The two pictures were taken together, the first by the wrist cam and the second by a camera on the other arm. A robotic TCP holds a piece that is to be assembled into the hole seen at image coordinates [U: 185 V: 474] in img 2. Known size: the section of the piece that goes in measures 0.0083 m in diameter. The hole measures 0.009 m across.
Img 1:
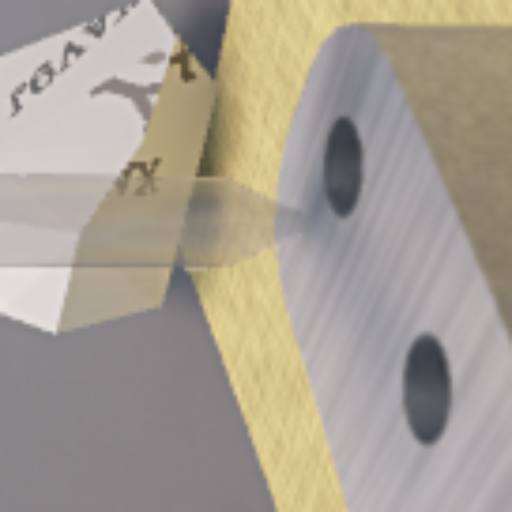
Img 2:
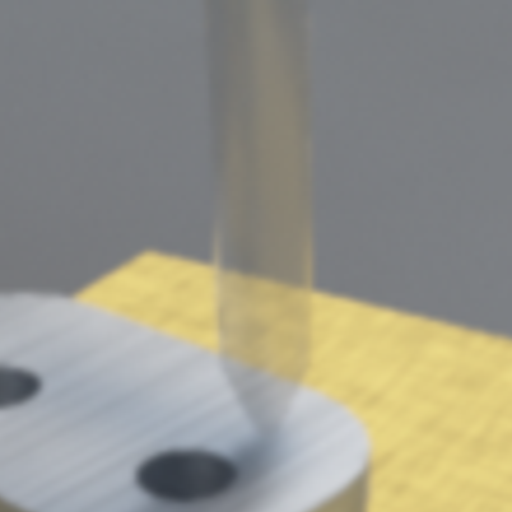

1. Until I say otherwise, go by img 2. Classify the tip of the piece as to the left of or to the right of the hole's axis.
Right
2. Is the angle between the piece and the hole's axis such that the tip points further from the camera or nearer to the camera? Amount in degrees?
Further, 1 degree
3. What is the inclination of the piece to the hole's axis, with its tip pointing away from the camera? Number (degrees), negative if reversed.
1
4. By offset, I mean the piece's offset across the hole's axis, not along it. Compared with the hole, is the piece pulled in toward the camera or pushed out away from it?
Pushed out
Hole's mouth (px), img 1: [343, 167]
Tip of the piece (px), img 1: [300, 223]
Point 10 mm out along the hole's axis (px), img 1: [239, 168]
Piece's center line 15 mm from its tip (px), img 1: [148, 222]
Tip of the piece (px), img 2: [266, 430]
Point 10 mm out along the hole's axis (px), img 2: [182, 373]
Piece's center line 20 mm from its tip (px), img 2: [262, 227]
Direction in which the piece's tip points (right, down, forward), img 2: [0.07, 0.91, 0.41]
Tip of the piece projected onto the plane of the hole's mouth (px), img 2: [266, 441]
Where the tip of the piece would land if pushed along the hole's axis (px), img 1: [311, 222]
